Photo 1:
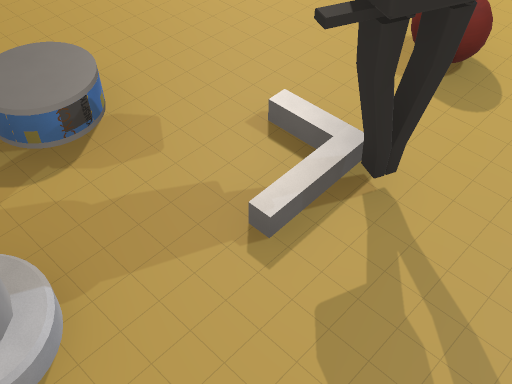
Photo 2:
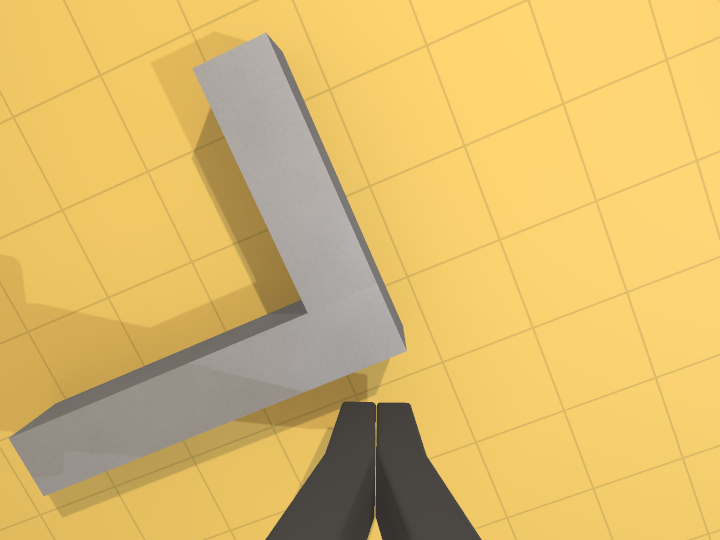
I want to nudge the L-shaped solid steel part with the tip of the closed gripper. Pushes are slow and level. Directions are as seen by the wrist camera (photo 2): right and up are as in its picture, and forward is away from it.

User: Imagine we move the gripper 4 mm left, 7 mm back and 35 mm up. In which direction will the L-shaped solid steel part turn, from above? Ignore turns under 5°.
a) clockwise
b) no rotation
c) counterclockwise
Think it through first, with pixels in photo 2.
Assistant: The push goes from [376, 432] to [359, 296].
In photo 2, it goes mostly up.
The center of mass is at [242, 309]. Projected to the push's height, it's at [237, 314].
The push's line passes right of the center of mass.
Pushing up, right of the center of mass, turns it counterclockwise.
Answer: c
